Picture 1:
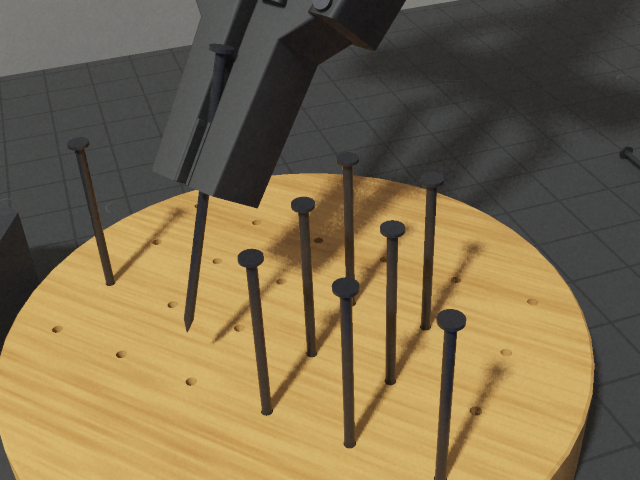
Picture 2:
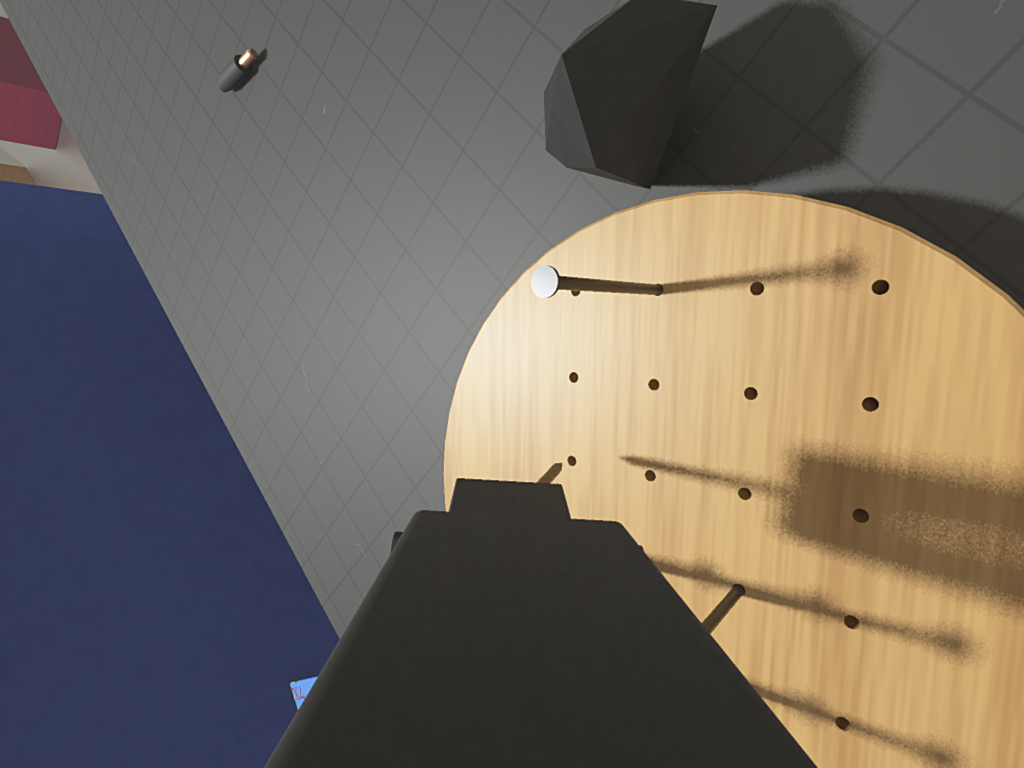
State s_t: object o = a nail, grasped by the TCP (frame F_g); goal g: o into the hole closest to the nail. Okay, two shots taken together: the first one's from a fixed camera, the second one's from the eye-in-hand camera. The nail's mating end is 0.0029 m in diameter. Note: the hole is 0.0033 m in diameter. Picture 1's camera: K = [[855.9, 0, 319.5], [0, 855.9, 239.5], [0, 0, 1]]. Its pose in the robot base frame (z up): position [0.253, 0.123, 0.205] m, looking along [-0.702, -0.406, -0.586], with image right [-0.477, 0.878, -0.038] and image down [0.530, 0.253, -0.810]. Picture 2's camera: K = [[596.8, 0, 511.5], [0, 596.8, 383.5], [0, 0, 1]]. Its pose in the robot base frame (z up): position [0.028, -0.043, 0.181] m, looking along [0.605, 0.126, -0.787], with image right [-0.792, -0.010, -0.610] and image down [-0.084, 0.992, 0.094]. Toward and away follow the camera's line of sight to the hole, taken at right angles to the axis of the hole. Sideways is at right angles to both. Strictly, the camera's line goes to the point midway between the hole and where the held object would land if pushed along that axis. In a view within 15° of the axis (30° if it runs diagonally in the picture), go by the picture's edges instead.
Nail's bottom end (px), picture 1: (187, 332)
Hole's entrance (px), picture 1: (191, 381)
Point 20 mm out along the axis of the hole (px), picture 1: (182, 329)
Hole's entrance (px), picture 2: (571, 460)
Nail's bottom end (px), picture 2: (561, 463)
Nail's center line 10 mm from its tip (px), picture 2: (550, 475)
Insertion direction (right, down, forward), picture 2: [0.61, -0.09, 0.79]
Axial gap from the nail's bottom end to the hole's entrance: 14 mm
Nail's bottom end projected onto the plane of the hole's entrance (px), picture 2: (586, 454)
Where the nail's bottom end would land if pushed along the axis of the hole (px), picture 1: (193, 367)
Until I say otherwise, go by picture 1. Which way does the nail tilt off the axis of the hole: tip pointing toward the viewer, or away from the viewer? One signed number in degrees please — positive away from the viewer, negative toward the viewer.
-9
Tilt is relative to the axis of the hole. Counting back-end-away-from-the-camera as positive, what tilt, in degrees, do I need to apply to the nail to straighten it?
-9 degrees
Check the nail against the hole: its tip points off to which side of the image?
Left
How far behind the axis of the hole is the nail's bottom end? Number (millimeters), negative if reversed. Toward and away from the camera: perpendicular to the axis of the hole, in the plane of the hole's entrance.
6
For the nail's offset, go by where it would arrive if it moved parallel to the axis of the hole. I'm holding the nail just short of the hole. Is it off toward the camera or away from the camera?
It's off away from the camera.
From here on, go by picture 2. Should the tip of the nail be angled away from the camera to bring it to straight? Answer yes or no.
no
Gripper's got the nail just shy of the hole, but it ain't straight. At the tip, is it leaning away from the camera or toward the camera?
Away
